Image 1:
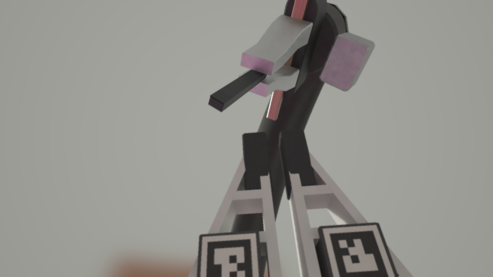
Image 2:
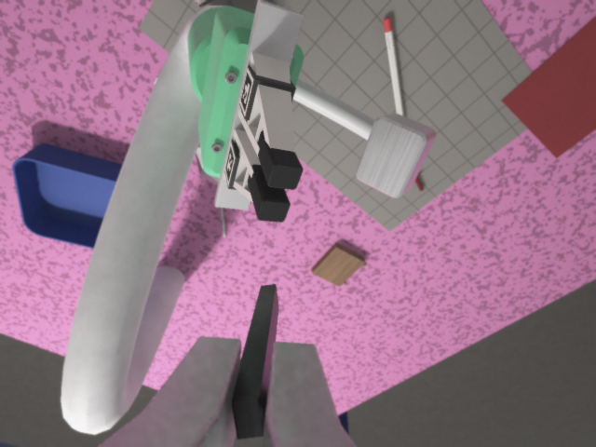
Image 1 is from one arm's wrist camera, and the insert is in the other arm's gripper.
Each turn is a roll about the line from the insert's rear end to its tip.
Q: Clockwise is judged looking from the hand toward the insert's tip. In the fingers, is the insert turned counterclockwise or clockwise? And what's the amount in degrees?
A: counterclockwise, 11°
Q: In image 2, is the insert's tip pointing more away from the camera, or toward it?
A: away
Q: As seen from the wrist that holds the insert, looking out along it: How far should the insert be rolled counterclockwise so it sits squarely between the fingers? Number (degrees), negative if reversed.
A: -11
